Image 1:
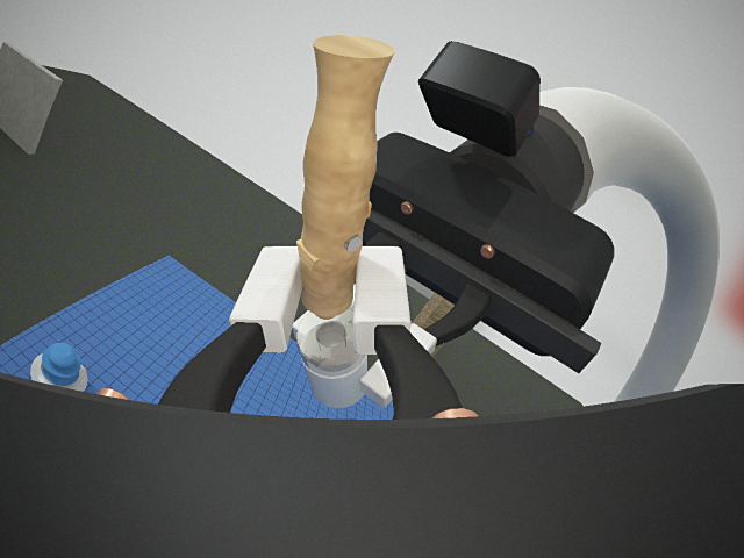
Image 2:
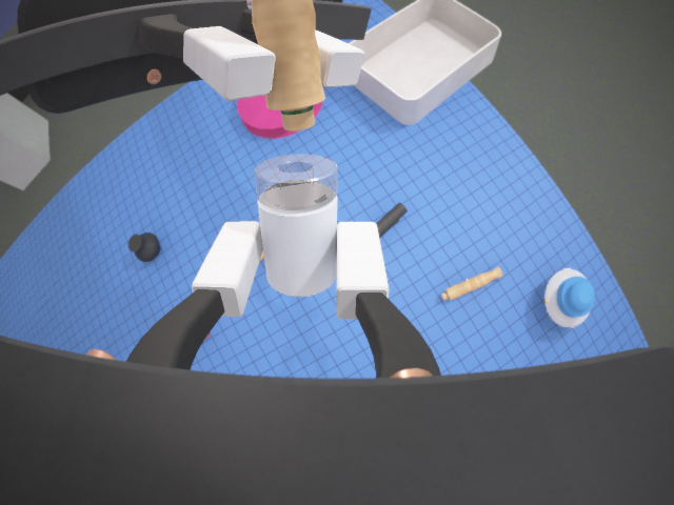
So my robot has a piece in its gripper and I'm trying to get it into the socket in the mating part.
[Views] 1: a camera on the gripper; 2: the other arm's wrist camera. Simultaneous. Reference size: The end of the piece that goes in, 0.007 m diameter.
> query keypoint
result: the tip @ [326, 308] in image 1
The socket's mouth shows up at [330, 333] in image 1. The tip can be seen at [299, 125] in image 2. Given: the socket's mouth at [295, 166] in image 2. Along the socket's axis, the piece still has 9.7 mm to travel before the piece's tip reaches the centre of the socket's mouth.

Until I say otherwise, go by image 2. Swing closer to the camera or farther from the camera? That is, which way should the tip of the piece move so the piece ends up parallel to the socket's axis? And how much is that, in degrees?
Closer, 4°

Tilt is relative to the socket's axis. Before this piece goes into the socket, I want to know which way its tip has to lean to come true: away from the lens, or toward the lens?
Toward the lens

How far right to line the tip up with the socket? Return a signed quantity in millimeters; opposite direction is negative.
-1.1

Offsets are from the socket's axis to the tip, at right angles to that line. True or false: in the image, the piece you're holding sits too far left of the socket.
False

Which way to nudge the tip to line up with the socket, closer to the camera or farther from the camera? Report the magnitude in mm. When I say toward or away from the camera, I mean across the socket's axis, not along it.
Farther, 0.8 mm

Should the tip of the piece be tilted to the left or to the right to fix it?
The tip should be tilted to the left.

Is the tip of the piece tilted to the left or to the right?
The tip is tilted to the right.

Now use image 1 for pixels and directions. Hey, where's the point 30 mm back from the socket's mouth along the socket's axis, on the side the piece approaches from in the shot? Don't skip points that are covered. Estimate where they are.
[319, 257]

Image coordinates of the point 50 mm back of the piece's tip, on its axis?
[343, 128]

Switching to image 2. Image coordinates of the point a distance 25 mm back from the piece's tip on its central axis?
[283, 13]

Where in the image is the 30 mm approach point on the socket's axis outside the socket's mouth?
[292, 35]

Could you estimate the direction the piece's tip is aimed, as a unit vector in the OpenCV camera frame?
[0.09, 0.78, 0.62]

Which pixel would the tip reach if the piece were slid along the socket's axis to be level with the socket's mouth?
[300, 167]

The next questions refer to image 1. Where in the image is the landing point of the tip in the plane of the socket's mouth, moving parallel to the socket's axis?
[329, 329]

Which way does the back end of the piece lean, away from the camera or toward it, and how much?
Toward the camera, 2 degrees.

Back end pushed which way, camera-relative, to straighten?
Away from the camera.

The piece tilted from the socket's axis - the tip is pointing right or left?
Left

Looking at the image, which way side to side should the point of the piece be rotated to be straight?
Right
